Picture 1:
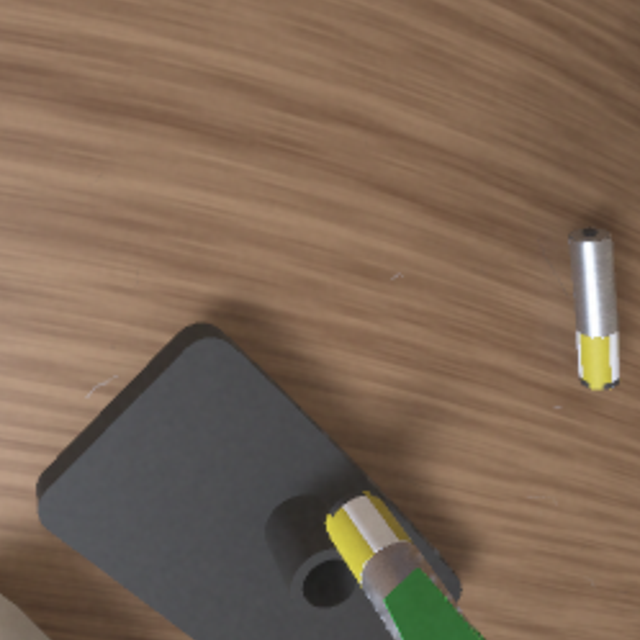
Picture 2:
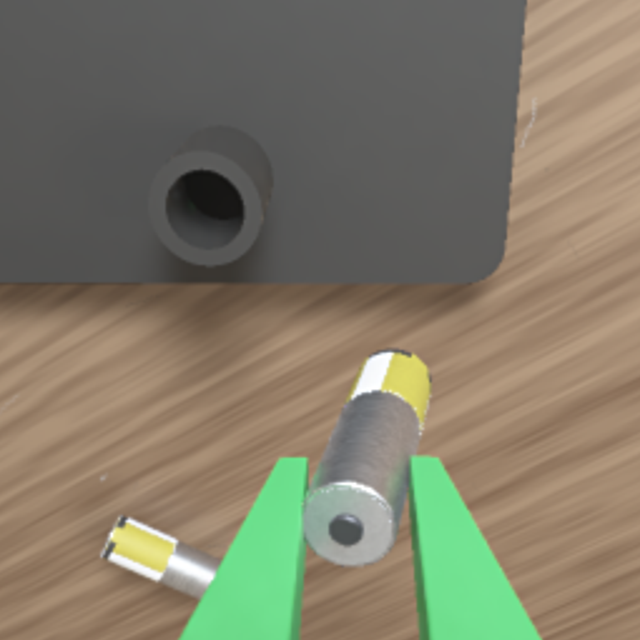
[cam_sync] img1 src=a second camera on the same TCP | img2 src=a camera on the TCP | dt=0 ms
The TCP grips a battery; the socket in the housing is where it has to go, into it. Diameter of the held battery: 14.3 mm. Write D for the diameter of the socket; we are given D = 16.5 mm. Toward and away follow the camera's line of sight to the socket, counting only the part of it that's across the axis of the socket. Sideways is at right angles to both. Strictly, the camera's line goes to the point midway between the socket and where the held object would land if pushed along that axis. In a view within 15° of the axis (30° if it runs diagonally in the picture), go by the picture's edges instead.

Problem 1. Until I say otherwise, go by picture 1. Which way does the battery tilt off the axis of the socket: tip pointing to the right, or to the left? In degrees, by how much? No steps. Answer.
2 degrees left
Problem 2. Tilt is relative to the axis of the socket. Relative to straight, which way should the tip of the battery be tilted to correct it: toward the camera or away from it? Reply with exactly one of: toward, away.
away
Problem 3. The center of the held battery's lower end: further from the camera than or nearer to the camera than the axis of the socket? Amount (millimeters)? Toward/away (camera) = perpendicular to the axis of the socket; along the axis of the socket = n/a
42.8 mm nearer
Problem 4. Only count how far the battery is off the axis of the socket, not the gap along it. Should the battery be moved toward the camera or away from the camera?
away from the camera
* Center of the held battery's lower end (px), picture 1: [353, 516]
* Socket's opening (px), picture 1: [330, 584]
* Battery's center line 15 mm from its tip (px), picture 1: [383, 558]
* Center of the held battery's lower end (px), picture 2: [394, 383]
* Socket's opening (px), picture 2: [205, 210]
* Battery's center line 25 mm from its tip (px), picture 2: [373, 445]
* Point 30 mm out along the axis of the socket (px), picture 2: [181, 251]
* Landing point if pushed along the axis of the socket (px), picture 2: [388, 316]
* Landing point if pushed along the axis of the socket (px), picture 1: [306, 445]
